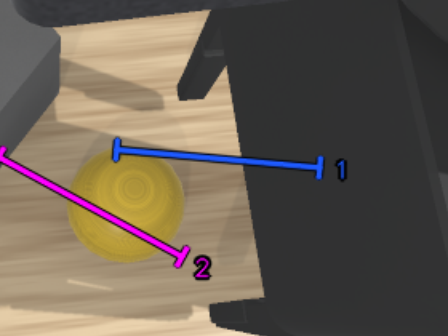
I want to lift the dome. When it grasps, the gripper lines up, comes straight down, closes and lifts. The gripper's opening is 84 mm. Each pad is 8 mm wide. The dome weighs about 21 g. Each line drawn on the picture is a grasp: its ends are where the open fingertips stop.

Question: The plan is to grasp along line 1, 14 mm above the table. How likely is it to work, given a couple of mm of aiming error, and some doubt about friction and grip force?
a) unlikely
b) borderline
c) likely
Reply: a
